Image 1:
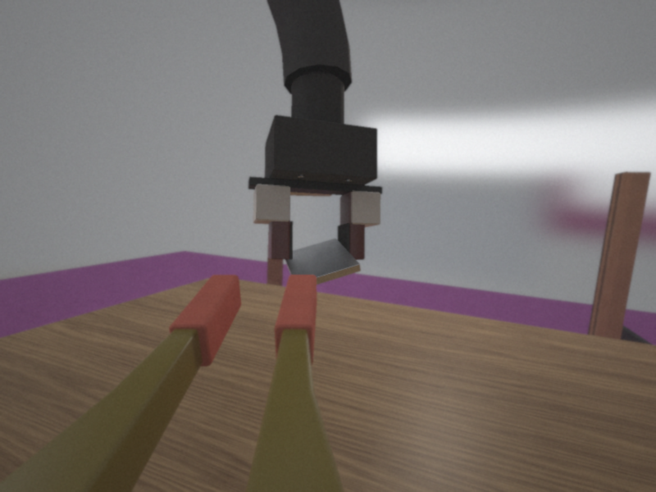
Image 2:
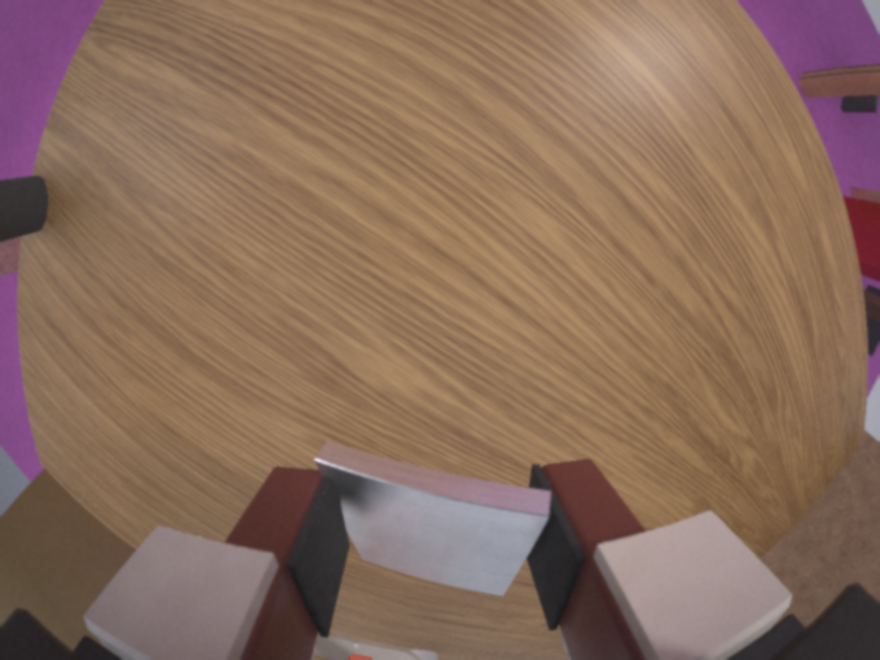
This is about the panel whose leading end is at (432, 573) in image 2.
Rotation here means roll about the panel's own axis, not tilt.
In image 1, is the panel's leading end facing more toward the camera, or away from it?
toward
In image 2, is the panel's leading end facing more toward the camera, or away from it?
away
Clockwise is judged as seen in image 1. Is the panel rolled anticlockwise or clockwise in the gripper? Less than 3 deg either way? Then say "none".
anticlockwise
